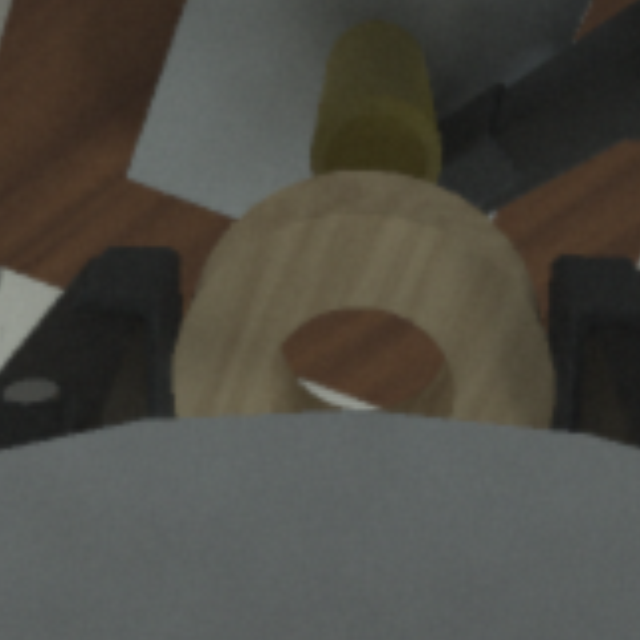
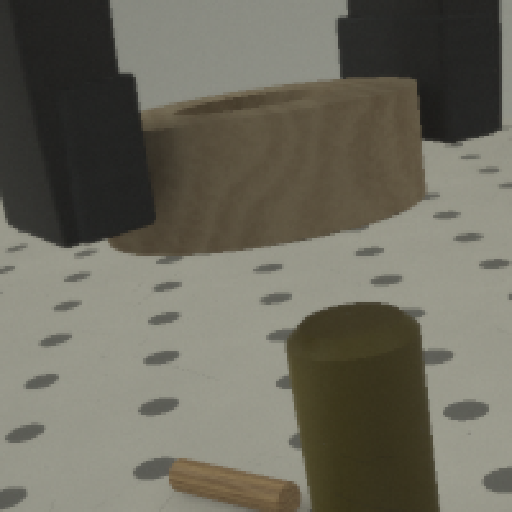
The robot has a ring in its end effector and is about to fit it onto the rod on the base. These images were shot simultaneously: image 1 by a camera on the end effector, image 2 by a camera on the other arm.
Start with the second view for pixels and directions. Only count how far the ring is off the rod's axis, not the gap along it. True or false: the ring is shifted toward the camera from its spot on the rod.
False
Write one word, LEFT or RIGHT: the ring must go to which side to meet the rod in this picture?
RIGHT
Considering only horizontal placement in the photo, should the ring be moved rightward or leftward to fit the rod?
It should be moved rightward.
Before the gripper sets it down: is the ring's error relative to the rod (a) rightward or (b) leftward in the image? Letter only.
b
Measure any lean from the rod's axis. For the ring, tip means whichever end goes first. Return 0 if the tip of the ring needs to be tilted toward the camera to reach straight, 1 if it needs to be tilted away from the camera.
1
